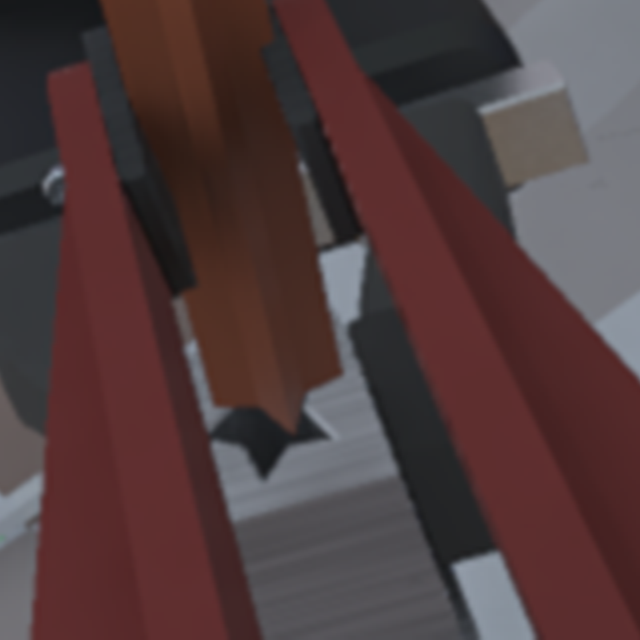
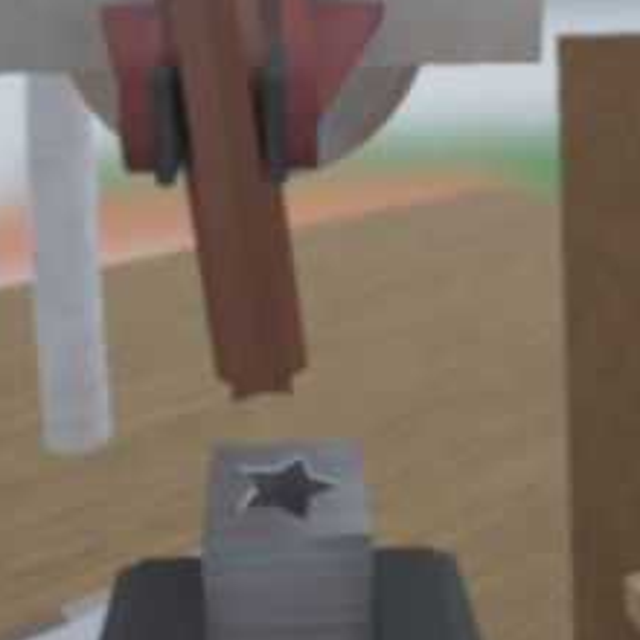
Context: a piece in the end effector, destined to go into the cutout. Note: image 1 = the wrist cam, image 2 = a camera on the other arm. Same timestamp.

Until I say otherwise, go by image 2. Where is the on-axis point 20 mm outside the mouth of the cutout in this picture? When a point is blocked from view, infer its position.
(282,332)
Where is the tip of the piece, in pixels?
(263,382)
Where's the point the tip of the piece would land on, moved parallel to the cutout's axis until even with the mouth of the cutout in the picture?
(265,462)
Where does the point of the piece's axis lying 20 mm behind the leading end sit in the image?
(239,227)
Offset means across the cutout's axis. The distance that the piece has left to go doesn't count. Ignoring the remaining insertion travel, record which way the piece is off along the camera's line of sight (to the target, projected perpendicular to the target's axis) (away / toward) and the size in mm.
Away, 4.9 mm
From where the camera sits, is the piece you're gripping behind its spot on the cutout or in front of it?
Behind
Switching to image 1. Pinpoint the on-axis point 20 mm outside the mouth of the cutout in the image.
(202,273)
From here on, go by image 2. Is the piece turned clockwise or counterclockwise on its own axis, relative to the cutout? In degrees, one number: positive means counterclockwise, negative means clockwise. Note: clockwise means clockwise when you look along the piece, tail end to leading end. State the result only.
20
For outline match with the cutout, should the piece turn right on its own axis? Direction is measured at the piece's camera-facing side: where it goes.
no
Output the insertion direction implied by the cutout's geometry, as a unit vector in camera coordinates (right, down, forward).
[0.01, 0.97, 0.22]
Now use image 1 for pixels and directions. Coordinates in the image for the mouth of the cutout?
(266,416)
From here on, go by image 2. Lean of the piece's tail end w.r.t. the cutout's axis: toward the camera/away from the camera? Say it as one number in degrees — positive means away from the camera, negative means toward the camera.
3
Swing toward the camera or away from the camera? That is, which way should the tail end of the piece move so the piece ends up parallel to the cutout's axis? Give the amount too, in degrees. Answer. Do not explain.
toward, 3°
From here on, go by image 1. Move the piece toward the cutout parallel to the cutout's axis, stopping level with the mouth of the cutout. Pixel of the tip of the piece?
(306,454)
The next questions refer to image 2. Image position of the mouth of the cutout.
(285,485)
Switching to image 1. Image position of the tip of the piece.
(272,376)
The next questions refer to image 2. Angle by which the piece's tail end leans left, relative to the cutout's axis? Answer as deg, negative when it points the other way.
6
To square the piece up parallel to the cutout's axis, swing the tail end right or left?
right
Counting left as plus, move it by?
-2.4 mm
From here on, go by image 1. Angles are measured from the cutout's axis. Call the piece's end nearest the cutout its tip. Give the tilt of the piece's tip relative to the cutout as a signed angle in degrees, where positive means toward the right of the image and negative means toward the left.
-6°
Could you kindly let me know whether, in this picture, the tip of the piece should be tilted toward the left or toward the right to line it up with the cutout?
The tip should be tilted toward the right.
